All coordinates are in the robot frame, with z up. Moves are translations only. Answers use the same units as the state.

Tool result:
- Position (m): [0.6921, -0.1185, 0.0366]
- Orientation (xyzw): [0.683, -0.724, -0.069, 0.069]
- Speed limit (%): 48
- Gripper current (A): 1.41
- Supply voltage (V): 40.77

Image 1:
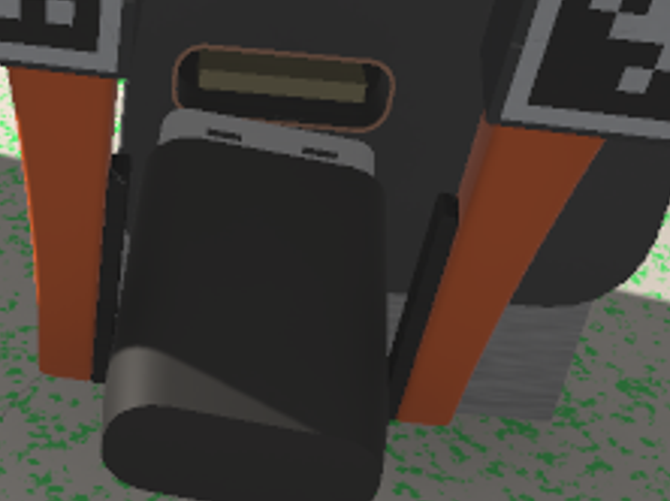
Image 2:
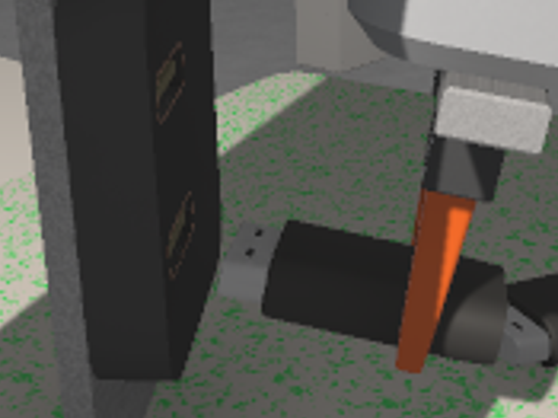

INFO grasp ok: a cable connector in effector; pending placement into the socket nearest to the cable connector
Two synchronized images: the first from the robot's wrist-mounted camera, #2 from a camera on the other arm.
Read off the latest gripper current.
1.41 A
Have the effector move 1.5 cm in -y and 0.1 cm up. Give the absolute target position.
[0.6921, -0.1335, 0.0376]
